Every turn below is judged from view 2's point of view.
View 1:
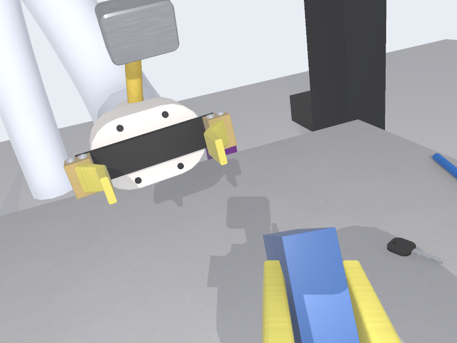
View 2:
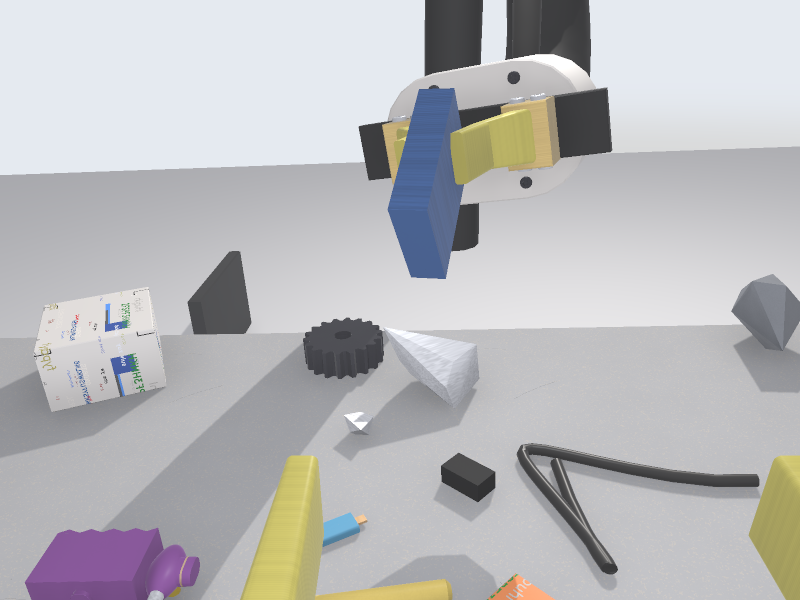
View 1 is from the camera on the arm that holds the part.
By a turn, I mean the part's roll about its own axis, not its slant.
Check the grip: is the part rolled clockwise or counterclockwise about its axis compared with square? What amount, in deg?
Clockwise, 9.8°
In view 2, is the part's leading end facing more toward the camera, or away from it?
Toward
